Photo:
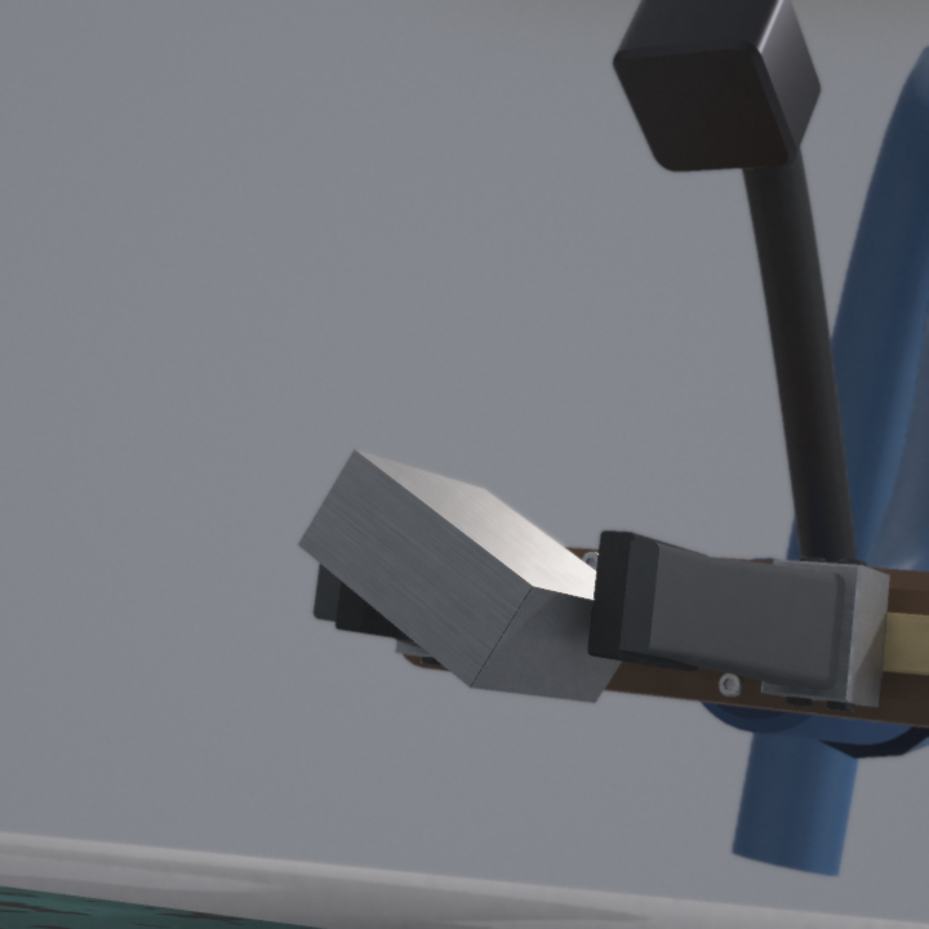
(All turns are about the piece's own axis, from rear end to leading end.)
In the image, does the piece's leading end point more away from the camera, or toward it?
toward
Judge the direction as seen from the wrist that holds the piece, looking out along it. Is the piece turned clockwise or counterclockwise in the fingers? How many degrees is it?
29° counterclockwise
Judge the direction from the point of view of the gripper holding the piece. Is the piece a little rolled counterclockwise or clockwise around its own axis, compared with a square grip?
counterclockwise
